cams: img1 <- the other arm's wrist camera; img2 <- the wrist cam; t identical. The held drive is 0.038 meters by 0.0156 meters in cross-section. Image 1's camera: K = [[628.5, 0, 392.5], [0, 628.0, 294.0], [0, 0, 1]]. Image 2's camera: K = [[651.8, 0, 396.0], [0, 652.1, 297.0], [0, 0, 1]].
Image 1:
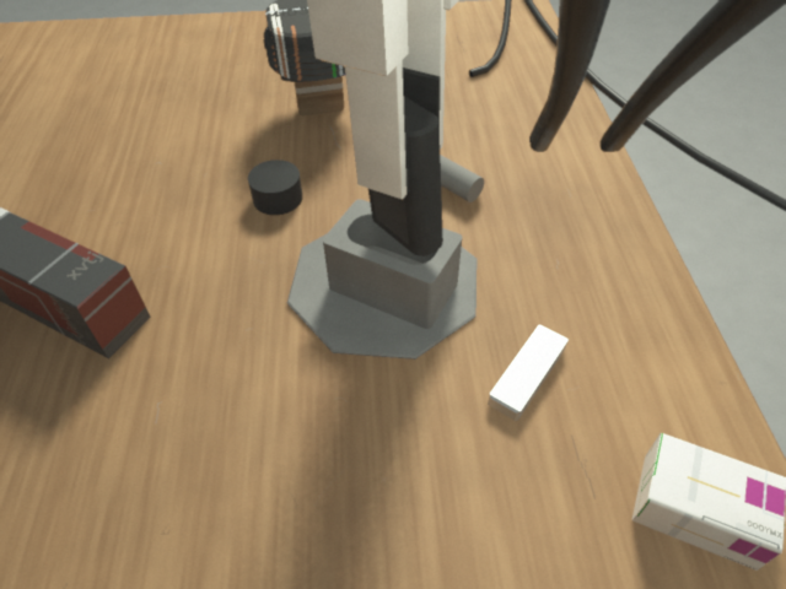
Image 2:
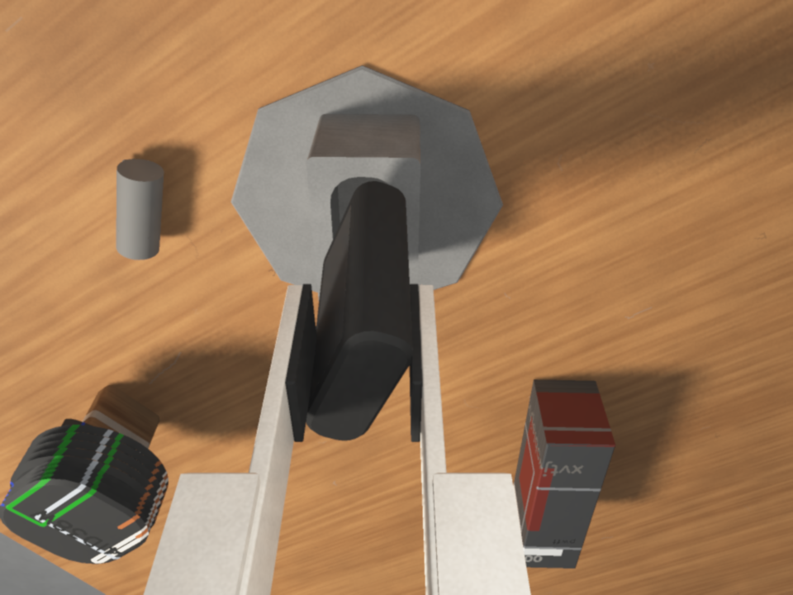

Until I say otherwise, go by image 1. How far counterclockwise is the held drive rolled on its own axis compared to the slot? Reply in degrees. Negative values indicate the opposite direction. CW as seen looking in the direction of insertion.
-23.2
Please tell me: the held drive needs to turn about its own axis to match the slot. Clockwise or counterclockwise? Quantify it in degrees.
23.2° counterclockwise
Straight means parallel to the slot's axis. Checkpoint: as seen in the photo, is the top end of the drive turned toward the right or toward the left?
left
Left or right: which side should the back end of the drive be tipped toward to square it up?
Right
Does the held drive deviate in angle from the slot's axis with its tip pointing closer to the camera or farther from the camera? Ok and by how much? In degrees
0.2° farther
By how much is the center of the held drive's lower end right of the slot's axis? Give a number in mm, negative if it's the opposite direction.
6.4
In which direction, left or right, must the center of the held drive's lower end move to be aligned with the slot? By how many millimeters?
6.4 mm left
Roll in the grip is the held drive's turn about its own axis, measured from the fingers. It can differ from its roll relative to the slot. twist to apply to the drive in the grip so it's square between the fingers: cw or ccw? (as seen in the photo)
ccw
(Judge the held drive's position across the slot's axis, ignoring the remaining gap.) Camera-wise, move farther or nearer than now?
Farther
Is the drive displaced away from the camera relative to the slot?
No
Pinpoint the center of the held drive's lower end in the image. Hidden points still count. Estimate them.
(406, 231)
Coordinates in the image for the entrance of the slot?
(392, 238)
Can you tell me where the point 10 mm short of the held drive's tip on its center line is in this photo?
(405, 214)
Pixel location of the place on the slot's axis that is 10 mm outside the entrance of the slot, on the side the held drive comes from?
(392, 222)
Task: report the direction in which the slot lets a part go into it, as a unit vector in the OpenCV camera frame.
[0.01, 0.65, 0.76]
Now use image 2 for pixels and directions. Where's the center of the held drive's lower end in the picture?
(363, 232)
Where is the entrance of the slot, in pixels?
(365, 239)
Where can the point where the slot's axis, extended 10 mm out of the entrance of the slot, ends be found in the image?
(363, 256)
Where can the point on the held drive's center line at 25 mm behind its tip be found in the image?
(361, 286)
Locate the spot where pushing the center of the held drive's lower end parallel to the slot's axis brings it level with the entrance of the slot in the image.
(364, 219)
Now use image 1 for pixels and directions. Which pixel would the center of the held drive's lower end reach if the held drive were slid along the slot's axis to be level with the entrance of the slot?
(406, 243)
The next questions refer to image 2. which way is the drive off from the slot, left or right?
left
